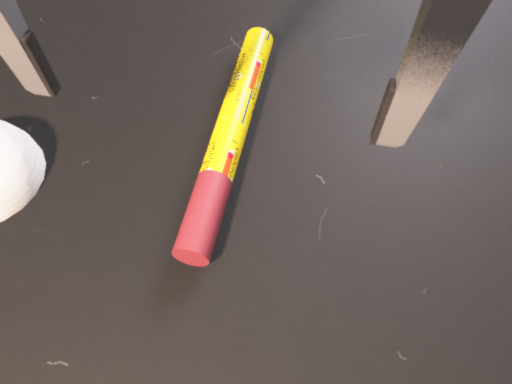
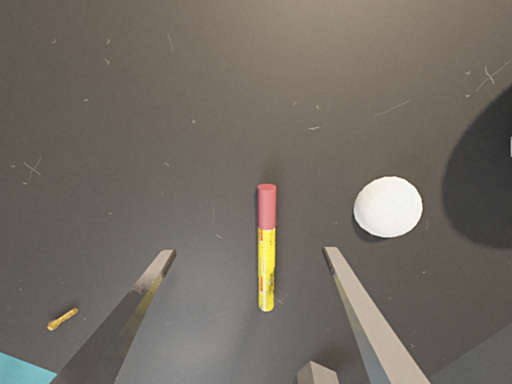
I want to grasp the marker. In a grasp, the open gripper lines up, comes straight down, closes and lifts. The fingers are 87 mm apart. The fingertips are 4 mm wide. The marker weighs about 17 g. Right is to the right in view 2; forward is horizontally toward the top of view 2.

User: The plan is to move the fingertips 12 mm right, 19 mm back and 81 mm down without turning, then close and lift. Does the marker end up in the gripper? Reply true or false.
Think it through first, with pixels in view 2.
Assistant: Open fingertips: (219, 216) and (312, 214)
Their height above the table: 8 mm
Way in: clear.
The fingers overlap it by 8 mm from their tips.
Width at the pads: 15 mm
Once gripped, the pads press on it about 5° from head-on.
Weight: about 17 g
Center of mass: (266, 252), 41 mm horizontally from the middle of where it's gripped
The pads can hold that.
Answer: true

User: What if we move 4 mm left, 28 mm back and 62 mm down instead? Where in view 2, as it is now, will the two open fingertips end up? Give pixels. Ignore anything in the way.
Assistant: (198, 236) and (297, 234)

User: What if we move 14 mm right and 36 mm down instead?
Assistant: (211, 223) and (330, 220)
